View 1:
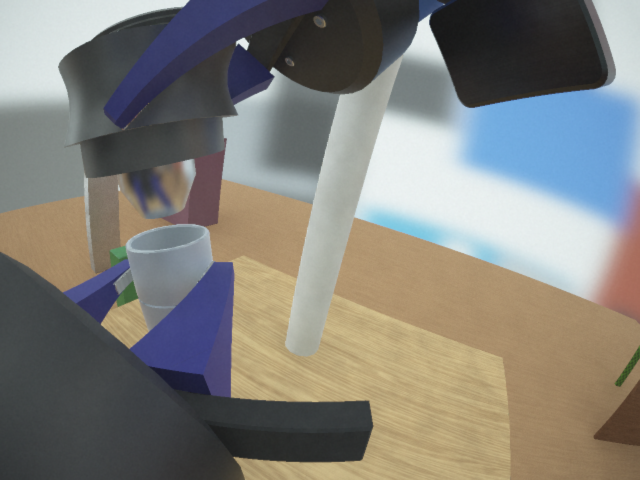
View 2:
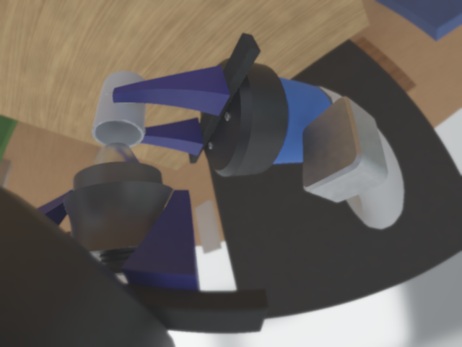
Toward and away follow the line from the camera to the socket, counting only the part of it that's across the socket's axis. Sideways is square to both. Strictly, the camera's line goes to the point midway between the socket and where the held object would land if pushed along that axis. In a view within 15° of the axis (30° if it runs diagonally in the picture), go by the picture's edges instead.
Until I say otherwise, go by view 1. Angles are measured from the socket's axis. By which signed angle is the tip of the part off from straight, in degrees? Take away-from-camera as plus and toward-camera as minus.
+5°
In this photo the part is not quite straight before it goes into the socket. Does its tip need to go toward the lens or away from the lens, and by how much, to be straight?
Toward the lens, 5°
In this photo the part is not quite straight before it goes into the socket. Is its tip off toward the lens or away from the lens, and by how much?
Away from the lens, 5°
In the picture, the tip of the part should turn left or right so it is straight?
left
